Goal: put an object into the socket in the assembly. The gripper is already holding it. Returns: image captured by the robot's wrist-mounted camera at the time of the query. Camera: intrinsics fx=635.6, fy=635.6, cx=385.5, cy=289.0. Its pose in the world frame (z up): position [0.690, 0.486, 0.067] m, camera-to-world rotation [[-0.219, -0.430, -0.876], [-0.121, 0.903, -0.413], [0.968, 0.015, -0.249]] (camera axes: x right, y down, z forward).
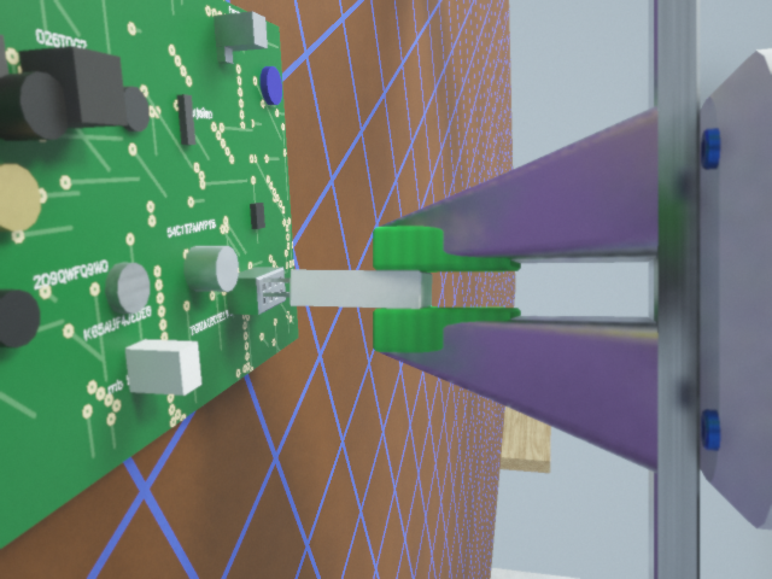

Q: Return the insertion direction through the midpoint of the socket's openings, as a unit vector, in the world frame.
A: [0.00, 0.00, -1.00]

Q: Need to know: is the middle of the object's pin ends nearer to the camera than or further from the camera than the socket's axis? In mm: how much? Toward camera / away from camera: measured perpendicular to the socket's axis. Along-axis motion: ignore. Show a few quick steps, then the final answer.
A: Leading end at [272, 287], socket at [273, 290]
Gap along the axis ≈ 2.3 mm
Pushed straight in, it lands at [260, 287]
Its miss has a component of 12.4 px nearer to the camera
Scale that way ≈ 2.32 px/mm
Offset = 12.4 / 2.32 = 5.3 mm
=> 5.3 mm nearer

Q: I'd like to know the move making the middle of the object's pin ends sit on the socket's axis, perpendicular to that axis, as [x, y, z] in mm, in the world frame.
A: [-5.1, -1.8, 0.0]

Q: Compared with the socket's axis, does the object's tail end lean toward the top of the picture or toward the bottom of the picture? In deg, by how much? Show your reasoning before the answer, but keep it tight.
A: Leading end at [272, 287]
20 mm back along its center line: [380, 289]
If it were straight, that would be at [379, 288]
The difference has a component of 0.2 px toward the bottom of the picture
At about 5.78 px/mm, that's 0.2 / 5.78 = 0.0 mm
Its tail end leans asin(0.0 / 20) = 0° that way
=> 0 deg

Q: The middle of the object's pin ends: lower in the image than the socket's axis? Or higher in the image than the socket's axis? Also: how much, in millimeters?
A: 0.6 mm higher

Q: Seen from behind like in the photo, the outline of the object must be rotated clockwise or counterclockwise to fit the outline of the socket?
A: counterclockwise

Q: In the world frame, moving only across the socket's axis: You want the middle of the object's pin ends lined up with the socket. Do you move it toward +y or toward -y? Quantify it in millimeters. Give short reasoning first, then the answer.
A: Move toward the bottom of the picture ≈ 0.6 mm, along [-0.43, 0.91, 0.00]
Move further from the camera ≈ 5.4 mm, along [-0.91, -0.43, 0.00]
y: 0.6 × 0.91 + 5.4 × -0.43 = -1.8 mm
=> 1.8 mm -y

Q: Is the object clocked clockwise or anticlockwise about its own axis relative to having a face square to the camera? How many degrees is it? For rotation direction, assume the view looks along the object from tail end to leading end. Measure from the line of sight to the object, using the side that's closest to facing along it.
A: 0 deg

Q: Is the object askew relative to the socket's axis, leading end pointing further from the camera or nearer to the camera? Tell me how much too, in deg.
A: 1 deg nearer
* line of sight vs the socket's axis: 65 deg
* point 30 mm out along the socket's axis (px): [428, 292]
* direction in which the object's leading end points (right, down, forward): [-0.97, -0.02, 0.24]
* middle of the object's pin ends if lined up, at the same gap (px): [284, 290]
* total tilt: 1 deg
